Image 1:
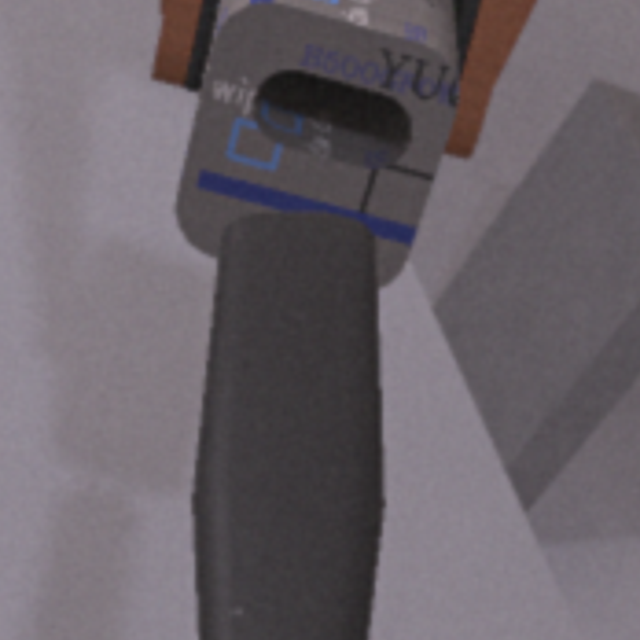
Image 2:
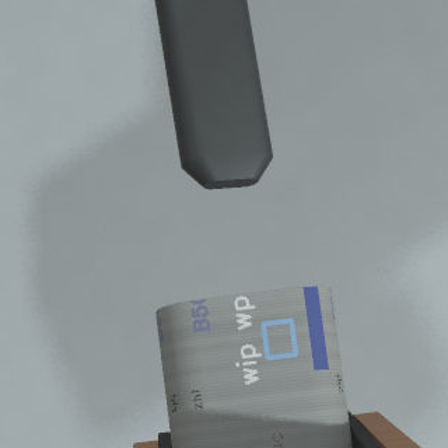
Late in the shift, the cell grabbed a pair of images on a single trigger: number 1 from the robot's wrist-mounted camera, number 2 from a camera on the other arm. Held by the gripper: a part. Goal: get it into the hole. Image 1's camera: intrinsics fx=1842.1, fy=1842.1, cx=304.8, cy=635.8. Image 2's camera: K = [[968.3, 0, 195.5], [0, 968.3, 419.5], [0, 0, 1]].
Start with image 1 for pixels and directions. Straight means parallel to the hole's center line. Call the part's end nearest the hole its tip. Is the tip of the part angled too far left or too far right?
Too far left
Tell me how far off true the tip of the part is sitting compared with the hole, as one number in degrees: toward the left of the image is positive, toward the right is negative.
2°
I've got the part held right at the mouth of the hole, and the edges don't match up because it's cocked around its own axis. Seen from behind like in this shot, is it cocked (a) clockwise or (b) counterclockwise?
b
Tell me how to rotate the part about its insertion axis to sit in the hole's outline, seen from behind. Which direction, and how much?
Clockwise, 14 degrees
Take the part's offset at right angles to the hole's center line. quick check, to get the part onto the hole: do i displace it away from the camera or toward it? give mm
toward the camera, 3.5 mm
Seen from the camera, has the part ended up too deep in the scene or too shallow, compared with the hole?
Too deep
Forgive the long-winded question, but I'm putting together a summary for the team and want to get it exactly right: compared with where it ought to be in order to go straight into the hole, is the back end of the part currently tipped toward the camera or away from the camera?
Away
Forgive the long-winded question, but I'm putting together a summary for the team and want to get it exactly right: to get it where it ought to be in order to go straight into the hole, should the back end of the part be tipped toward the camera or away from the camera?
Toward
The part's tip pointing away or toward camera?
toward
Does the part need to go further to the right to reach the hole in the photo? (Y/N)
Y
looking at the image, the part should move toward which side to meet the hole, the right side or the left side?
the right side
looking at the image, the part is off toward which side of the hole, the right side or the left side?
the left side
